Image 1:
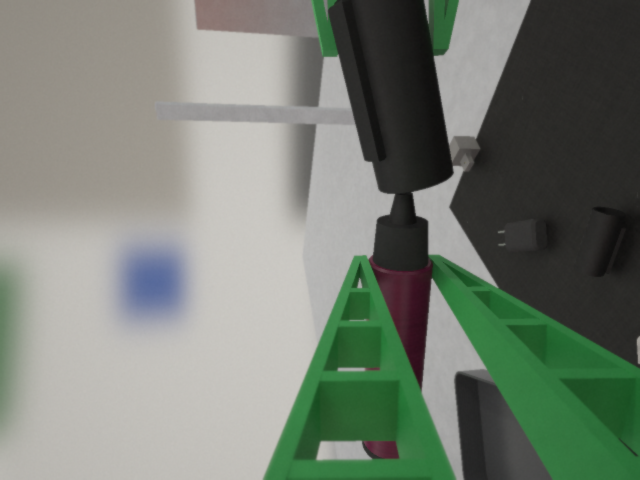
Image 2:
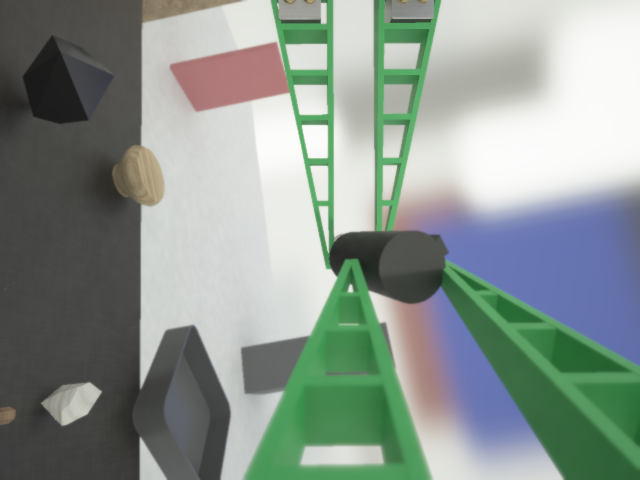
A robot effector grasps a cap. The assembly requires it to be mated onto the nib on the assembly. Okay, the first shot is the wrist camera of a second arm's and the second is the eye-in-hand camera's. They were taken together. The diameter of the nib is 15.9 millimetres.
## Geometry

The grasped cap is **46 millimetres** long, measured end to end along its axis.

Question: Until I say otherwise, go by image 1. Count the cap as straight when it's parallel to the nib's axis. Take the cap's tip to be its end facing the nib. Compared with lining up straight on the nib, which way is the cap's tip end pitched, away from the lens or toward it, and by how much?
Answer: Away from the lens, 4°
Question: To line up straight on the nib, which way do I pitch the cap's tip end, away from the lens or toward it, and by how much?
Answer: Toward the lens, 4°
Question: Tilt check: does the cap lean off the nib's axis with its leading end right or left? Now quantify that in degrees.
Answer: 15 degrees right
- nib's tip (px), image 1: [404, 193]
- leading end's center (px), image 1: [415, 181]
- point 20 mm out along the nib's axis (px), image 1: [408, 117]
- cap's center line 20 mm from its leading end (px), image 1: [399, 105]
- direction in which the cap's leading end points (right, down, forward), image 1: [0.27, 0.90, 0.33]
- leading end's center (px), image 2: [354, 257]
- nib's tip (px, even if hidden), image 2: [359, 260]
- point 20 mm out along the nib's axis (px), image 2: [365, 265]
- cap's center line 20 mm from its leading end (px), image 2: [375, 261]
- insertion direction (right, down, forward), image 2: [0.00, -0.03, 1.00]
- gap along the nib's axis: 4 mm
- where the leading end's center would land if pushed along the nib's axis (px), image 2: [353, 257]
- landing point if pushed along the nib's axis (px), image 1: [414, 194]
